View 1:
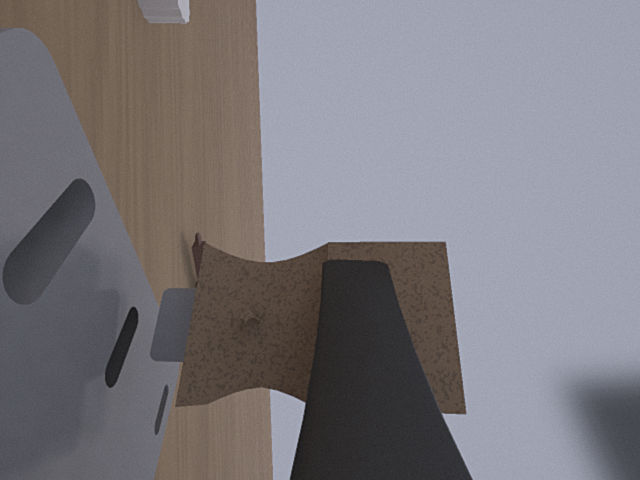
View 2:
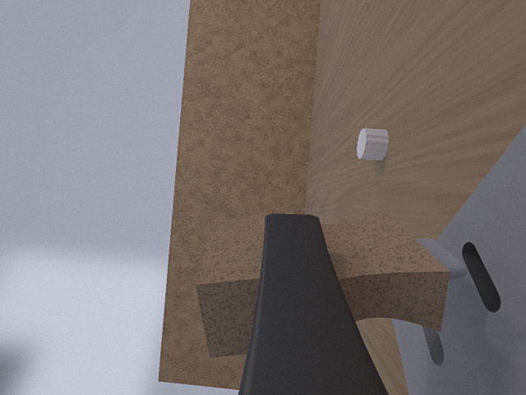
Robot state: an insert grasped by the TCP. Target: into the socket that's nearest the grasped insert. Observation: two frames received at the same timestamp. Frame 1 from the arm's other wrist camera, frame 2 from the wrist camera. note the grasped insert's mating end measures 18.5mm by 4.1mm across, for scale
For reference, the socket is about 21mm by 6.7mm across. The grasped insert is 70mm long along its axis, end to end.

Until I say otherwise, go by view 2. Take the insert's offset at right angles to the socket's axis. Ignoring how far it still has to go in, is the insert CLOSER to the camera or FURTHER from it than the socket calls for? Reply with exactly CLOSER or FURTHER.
FURTHER
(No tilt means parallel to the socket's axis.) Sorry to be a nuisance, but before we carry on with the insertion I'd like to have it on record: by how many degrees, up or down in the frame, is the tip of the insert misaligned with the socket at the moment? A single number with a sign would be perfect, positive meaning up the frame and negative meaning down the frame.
+10°
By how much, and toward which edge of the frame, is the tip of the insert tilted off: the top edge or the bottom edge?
10° toward the top edge
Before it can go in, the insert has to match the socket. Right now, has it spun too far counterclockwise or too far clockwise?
counterclockwise
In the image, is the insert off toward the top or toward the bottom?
Top
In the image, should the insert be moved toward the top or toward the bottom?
Bottom
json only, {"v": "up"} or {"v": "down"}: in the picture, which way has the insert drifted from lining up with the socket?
{"v": "up"}
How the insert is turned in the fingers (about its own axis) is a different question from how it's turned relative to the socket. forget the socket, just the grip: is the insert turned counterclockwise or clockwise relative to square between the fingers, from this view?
counterclockwise
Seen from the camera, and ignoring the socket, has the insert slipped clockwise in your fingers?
No
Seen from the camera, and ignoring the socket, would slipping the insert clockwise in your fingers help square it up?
Yes
